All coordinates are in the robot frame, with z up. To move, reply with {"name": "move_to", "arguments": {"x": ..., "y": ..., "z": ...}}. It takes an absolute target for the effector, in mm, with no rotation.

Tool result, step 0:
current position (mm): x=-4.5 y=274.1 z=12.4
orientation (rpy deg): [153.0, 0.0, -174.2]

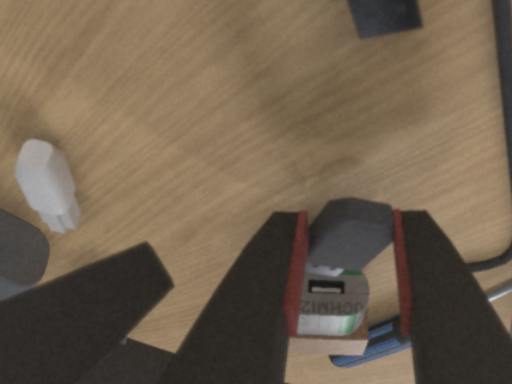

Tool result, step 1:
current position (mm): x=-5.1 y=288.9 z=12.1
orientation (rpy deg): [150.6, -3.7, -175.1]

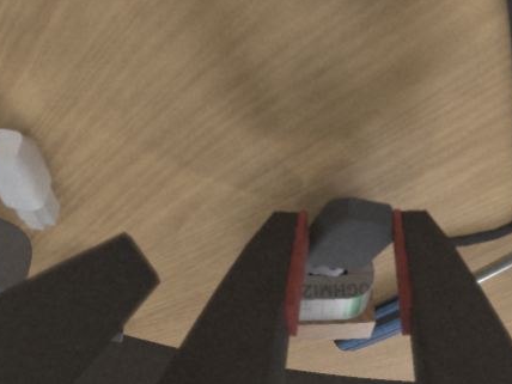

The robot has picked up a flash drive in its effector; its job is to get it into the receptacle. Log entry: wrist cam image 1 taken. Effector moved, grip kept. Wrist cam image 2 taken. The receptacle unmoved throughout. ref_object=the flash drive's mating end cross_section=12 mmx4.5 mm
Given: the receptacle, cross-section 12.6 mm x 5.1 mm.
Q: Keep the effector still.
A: {"name": "move_to", "arguments": {"x": -5.1, "y": 288.9, "z": 12.1}}
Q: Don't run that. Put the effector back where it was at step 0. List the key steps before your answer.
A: Now at x=-5.1 y=288.9 z=12.1
Move by x=0.6 y=-14.8 z=0.3
x: -5.1 + 0.6 = -4.5
y: 288.9 - 14.8 = 274.1
z: 12.1 + 0.3 = 12.4
Final answer: {"name": "move_to", "arguments": {"x": -4.5, "y": 274.1, "z": 12.4}}
